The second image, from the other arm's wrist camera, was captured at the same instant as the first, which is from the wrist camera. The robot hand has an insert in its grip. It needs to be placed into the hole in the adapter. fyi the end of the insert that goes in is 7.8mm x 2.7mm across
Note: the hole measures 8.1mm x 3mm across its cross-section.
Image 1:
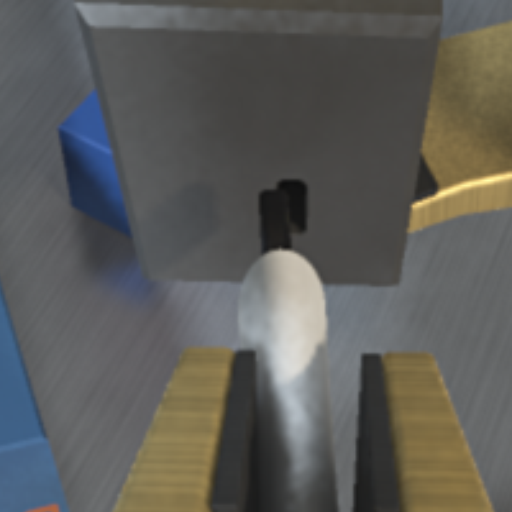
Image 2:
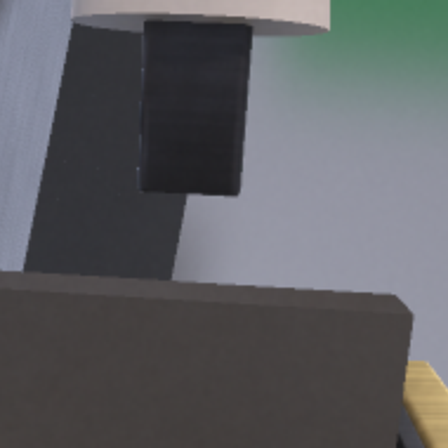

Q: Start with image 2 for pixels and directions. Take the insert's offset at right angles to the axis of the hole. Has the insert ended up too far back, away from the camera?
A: Yes
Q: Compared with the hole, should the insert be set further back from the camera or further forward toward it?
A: Further forward
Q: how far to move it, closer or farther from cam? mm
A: closer, 1 mm
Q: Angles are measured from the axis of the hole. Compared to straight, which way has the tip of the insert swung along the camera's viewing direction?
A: Away from the camera
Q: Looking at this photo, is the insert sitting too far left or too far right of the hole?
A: It's sitting too far right.
